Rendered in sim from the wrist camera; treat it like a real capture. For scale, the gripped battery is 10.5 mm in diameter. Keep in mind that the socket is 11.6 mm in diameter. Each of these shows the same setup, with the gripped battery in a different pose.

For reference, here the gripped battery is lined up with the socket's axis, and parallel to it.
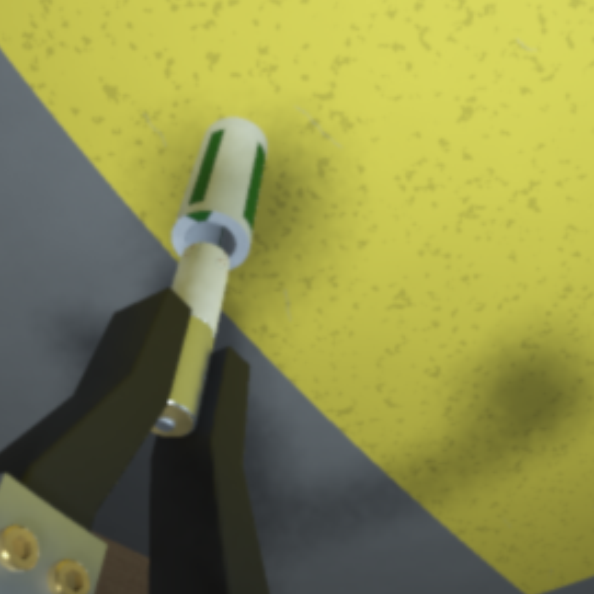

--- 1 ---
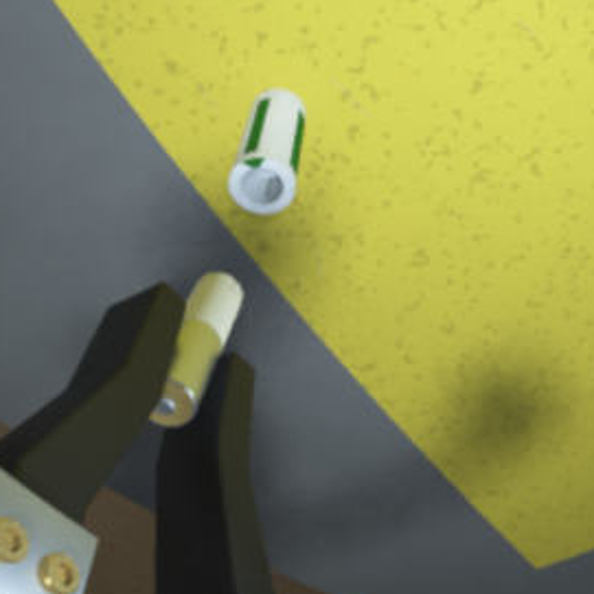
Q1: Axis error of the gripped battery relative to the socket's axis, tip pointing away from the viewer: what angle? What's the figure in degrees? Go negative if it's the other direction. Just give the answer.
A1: +14
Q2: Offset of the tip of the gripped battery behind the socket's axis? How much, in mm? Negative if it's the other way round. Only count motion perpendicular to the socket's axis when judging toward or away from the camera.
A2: +4.2
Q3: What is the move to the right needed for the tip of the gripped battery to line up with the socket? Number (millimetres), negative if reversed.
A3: +3.8
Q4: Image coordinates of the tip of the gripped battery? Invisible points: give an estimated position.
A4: x=219, y=293
